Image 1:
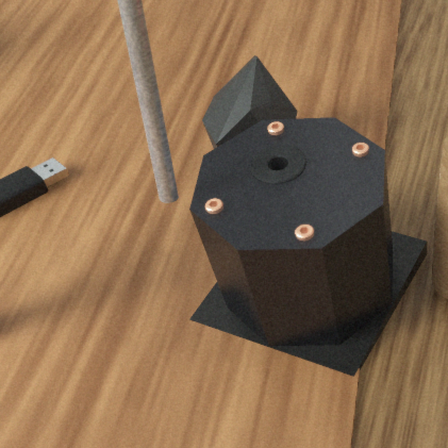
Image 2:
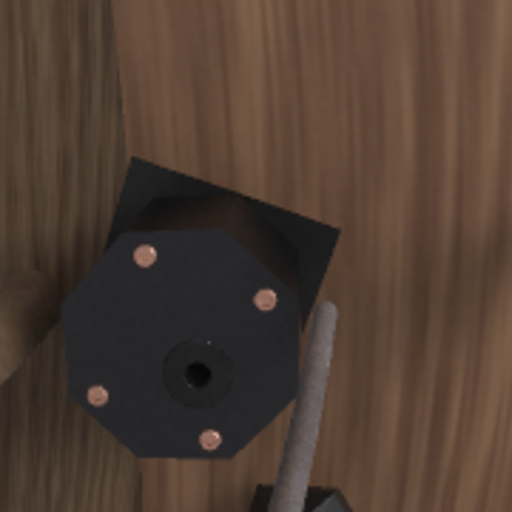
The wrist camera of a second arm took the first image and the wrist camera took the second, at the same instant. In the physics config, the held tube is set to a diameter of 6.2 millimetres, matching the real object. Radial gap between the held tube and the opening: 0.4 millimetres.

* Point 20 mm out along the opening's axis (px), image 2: [187, 404]
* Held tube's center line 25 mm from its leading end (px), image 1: [155, 130]
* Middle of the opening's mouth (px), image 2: [197, 375]
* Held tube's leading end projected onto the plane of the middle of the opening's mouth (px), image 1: [169, 199]
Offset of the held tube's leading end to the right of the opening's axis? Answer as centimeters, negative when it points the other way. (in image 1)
-3.8
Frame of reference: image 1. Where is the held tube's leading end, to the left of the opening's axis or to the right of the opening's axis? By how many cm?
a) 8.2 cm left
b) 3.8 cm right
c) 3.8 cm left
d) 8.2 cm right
c
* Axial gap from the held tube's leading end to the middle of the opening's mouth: 0.1 cm
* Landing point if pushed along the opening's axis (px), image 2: [325, 311]
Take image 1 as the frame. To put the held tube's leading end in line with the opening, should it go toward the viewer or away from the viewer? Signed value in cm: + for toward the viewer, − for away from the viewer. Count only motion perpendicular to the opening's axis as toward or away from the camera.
-0.3
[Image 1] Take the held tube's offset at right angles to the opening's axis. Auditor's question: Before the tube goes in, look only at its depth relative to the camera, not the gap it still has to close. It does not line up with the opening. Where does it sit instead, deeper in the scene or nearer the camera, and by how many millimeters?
Nearer the camera, 3 mm
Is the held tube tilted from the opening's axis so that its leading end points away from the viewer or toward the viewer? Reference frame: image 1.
Toward
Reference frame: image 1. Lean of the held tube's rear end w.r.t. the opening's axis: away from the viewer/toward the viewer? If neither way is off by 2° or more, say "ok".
Away
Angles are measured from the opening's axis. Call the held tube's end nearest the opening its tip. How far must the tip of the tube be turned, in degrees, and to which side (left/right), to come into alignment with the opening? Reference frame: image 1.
8 degrees, right
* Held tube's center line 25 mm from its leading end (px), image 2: [317, 360]
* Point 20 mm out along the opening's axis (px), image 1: [267, 114]
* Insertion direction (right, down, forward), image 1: [0.05, 0.60, 0.80]
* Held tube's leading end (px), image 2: [325, 312]
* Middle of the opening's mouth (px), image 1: [278, 162]
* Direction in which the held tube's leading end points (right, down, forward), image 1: [-0.05, 0.71, 0.70]
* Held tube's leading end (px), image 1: [168, 197]
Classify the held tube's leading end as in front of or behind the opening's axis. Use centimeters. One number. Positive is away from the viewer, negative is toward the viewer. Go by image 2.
-2.2
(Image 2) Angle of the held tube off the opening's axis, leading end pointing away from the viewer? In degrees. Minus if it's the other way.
-10
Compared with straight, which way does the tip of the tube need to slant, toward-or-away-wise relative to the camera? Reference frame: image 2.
Away from the camera
